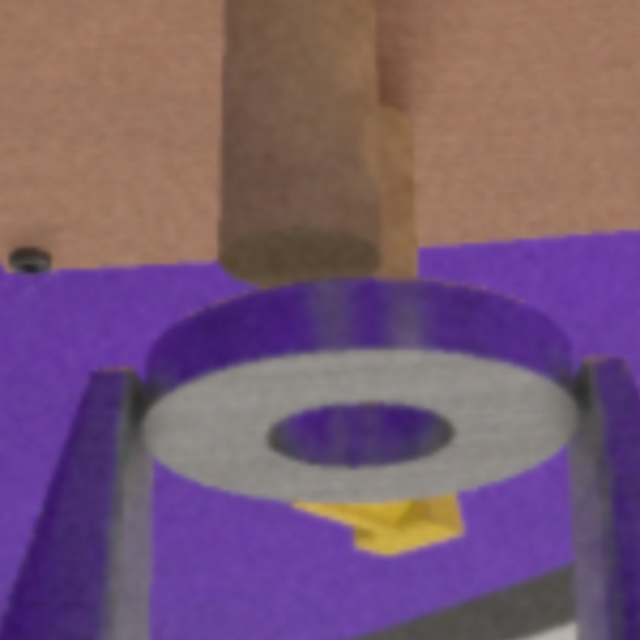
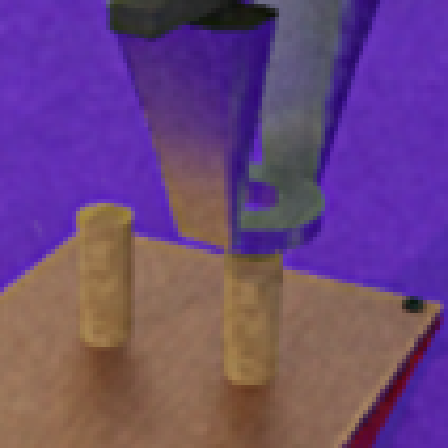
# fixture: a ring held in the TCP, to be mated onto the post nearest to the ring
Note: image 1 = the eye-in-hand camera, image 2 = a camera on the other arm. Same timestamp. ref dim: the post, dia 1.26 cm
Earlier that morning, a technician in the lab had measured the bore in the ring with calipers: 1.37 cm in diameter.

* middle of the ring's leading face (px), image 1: (358, 369)
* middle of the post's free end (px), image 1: (300, 260)
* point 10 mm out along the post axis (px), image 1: (300, 385)
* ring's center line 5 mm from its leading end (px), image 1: (360, 432)
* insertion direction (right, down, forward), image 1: [0.01, -0.85, 0.53]
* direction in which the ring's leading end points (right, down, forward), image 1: [0.00, -0.81, 0.59]
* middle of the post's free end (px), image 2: (254, 248)
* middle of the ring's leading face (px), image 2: (247, 217)
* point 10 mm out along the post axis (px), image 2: (255, 205)
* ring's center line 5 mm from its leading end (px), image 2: (249, 196)
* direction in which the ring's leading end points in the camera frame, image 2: [-0.04, 0.87, 0.49]
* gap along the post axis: 9.0 mm
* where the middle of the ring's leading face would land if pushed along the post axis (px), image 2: (245, 256)
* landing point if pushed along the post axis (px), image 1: (356, 257)
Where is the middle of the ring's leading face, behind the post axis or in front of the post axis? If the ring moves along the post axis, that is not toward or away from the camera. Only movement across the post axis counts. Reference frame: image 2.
in front
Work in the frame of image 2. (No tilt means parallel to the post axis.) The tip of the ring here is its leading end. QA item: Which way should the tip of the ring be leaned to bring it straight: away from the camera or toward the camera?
The tip should be leaned 3° toward the camera.
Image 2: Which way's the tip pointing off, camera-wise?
Away from the camera.
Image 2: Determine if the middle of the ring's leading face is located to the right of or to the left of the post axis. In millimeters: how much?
left, 1.7 mm
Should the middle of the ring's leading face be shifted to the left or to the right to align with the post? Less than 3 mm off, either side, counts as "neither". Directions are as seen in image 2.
neither
